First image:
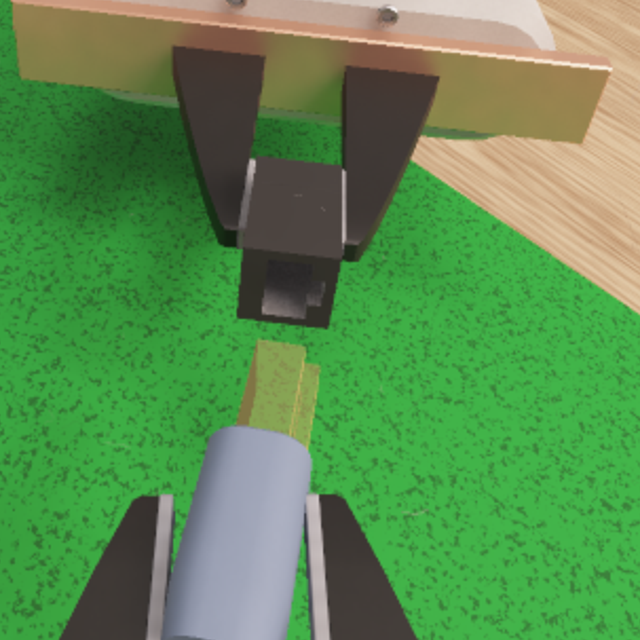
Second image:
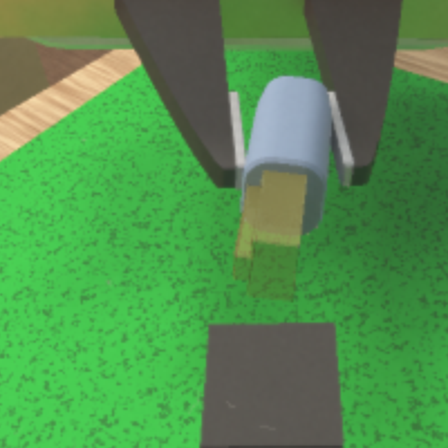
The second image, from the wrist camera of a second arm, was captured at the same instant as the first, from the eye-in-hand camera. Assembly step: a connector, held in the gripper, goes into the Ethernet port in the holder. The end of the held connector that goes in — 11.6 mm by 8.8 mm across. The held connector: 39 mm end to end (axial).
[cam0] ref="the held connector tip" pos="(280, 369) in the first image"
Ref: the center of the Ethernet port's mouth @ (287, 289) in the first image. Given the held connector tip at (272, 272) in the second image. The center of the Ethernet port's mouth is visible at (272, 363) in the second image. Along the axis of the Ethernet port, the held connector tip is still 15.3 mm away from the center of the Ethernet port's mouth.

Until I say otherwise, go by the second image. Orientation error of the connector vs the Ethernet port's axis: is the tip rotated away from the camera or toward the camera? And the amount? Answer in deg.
0°
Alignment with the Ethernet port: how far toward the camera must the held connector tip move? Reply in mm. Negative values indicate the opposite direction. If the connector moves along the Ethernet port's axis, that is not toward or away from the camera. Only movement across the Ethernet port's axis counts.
+0.1
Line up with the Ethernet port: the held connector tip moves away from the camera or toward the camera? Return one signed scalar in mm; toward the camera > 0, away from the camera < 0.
+0.1
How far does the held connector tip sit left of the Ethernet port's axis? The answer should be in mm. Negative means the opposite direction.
0.0
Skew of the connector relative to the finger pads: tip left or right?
Left
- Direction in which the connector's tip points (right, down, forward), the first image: [0.19, -0.57, 0.80]
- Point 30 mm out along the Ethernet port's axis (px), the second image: (272, 200)
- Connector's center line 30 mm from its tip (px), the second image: (291, 140)
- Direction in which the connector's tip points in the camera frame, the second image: [-0.09, 0.61, -0.79]
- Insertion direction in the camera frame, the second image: [0.02, 0.62, -0.79]
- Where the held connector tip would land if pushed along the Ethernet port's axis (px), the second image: (272, 364)
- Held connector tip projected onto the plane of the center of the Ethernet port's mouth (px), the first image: (286, 290)
